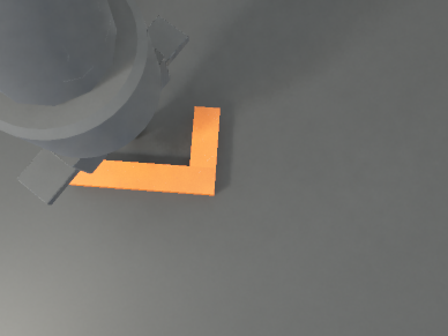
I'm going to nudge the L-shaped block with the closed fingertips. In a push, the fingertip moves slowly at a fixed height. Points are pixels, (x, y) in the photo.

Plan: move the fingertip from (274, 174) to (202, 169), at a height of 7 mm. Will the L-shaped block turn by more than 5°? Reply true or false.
false
